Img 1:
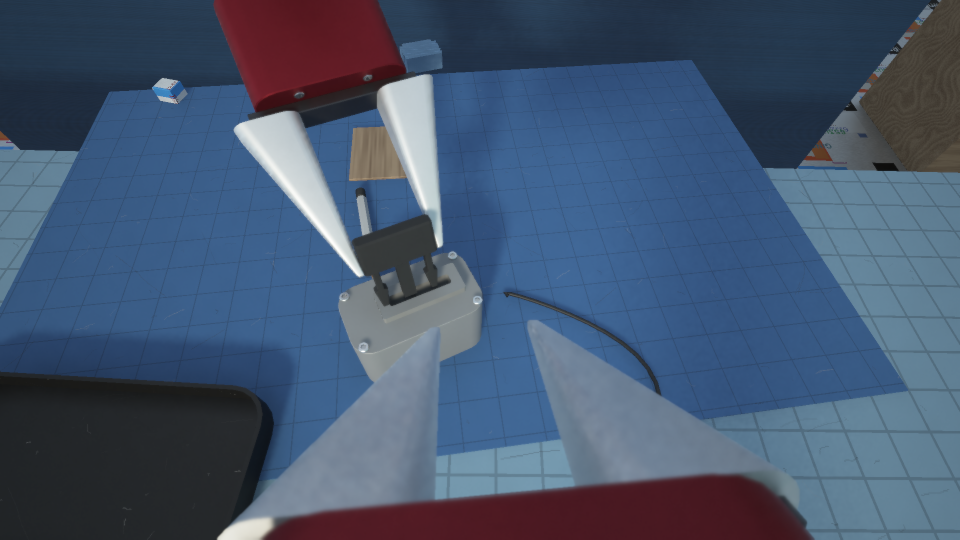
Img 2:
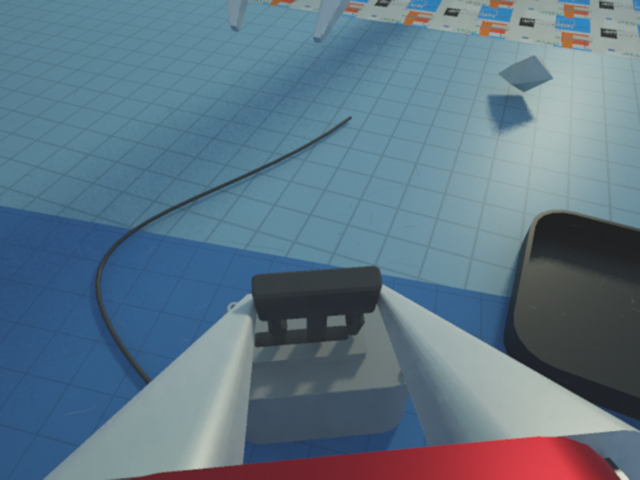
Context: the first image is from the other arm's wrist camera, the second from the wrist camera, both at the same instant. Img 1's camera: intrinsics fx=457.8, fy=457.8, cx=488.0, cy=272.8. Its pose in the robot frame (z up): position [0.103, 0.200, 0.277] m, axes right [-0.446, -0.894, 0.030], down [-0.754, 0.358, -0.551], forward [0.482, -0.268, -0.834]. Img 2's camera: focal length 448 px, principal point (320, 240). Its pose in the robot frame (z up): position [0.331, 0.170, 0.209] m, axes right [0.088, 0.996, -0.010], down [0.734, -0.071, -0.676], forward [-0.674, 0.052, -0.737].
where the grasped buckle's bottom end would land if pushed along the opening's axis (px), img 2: (316, 334)
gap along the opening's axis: 2 mm
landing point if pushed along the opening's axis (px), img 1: (410, 294)
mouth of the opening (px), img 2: (301, 336)
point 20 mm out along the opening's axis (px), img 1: (416, 270)
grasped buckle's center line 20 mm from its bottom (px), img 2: (316, 313)
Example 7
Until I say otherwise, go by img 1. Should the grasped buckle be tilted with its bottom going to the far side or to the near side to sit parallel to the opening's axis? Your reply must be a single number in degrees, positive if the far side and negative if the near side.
12
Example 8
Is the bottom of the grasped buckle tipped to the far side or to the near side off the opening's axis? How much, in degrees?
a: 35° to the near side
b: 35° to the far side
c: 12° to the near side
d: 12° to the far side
c
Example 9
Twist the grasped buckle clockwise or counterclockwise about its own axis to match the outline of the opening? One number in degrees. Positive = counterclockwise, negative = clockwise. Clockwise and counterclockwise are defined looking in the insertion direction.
0
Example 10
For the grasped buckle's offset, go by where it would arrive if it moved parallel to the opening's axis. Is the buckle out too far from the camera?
No
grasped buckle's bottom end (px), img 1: (409, 292)
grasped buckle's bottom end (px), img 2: (316, 331)
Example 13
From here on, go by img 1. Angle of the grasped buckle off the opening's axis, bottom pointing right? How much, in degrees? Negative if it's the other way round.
3
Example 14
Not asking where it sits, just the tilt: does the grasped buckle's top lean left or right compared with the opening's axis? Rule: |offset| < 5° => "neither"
neither
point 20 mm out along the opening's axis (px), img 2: (299, 307)
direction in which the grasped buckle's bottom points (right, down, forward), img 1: [0.07, 0.69, 0.72]
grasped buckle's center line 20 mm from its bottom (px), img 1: (402, 267)
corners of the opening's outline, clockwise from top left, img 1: (386, 297), (447, 273), (451, 282), (390, 306)
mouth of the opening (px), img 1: (419, 289)
